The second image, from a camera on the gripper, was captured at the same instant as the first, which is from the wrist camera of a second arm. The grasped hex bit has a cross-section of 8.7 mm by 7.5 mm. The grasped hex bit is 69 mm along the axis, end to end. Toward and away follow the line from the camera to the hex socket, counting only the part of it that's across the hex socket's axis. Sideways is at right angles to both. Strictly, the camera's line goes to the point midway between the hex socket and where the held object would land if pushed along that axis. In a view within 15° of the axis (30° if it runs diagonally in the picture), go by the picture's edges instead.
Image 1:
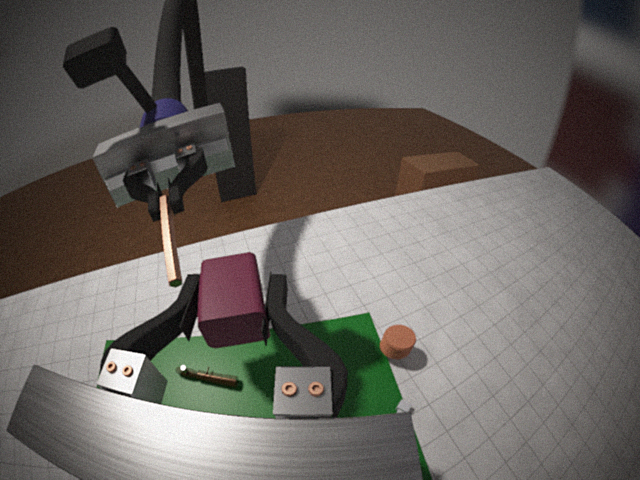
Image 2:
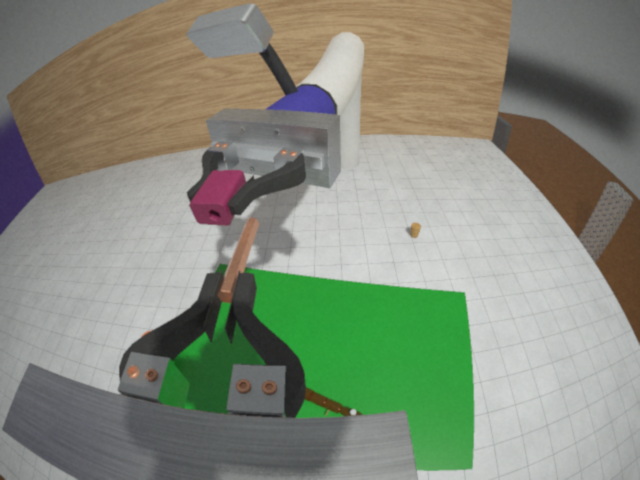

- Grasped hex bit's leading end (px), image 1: (175, 283)
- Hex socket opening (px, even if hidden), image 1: (224, 272)
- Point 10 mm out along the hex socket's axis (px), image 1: (224, 259)
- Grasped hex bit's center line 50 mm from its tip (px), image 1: (166, 218)
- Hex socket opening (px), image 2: (214, 215)
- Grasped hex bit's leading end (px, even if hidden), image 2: (252, 222)
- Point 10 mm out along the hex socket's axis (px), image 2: (208, 226)
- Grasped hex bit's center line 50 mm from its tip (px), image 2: (234, 271)
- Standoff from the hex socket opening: 0.13 cm
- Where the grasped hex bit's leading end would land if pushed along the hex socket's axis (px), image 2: (253, 221)
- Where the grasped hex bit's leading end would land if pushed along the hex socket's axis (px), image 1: (175, 285)
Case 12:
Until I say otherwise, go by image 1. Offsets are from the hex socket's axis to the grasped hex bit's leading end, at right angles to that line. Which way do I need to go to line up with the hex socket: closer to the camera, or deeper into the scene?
Closer to the camera.
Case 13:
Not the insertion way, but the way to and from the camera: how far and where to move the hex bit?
12.6 mm closer to the camera
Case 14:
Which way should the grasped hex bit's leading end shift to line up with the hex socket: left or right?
Right
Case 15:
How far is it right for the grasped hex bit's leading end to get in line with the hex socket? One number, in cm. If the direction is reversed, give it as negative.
2.49
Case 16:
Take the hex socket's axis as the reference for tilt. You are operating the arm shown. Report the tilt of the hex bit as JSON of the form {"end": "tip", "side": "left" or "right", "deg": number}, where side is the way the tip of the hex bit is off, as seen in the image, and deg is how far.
{"end": "tip", "side": "right", "deg": 15}
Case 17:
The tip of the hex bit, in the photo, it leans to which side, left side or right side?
right
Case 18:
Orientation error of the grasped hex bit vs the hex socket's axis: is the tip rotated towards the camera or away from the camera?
Away
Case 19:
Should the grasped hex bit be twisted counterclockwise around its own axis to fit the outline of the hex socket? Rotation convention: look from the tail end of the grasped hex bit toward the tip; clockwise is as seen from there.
No
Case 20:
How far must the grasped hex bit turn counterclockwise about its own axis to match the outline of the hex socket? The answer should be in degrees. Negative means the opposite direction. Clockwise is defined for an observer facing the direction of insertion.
-20
